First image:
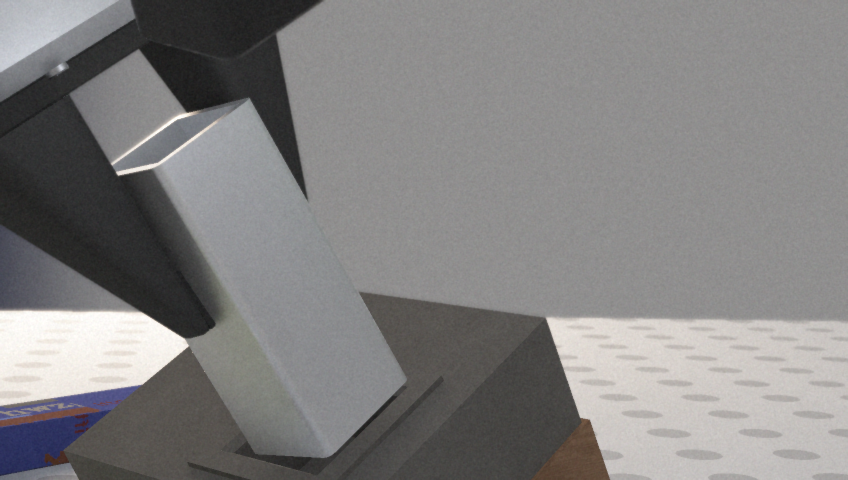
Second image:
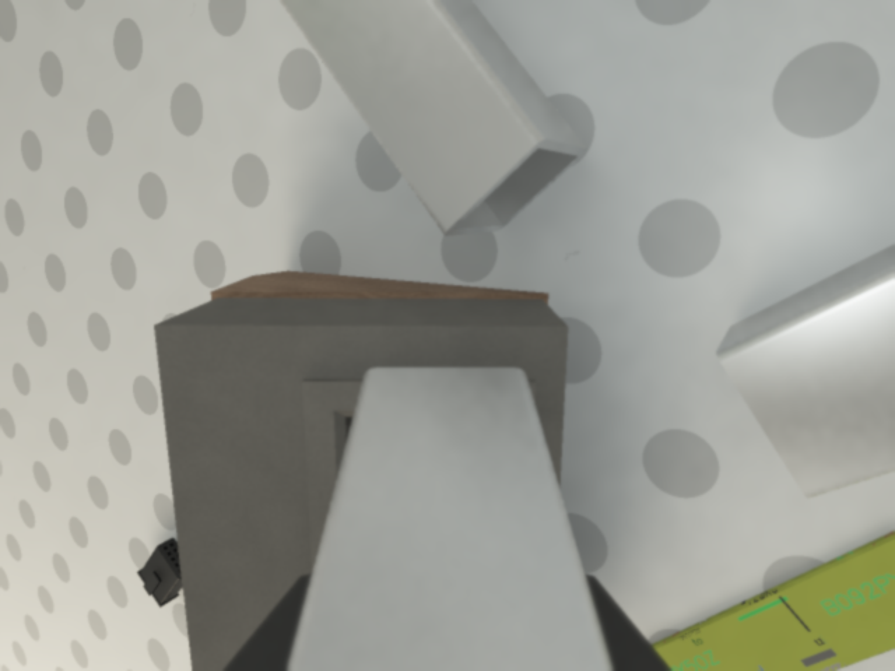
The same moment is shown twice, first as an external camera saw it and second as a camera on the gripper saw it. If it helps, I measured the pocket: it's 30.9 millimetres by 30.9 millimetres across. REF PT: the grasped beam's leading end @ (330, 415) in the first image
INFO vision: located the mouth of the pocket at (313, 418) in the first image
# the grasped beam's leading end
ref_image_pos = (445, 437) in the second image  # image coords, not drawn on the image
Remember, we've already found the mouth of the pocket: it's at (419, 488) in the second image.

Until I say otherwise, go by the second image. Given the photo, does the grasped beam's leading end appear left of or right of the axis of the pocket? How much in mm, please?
5 mm right
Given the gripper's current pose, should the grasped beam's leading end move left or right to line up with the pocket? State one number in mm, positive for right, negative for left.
-5
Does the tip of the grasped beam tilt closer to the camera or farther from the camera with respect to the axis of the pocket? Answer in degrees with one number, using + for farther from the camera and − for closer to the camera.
-10.2
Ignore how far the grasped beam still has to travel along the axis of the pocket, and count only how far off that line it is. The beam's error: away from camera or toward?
Toward the camera.
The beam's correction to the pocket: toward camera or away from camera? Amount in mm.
Away from camera, 15 mm.
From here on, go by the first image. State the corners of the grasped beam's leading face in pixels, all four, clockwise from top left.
(251, 453), (331, 377), (410, 377), (329, 458)
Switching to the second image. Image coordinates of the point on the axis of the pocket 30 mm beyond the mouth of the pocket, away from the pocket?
(411, 577)
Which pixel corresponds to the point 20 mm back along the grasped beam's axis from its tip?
(445, 506)
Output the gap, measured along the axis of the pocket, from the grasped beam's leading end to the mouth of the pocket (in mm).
8
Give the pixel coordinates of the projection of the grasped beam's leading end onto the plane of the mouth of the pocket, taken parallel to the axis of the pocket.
(445, 422)
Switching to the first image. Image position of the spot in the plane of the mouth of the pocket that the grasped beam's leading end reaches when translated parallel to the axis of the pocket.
(341, 442)
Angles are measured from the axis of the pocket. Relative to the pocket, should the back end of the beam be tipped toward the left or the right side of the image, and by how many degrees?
Toward the right side, 6.3 degrees
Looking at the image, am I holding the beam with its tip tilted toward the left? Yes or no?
No
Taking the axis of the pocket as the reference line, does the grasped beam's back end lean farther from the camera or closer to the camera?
farther
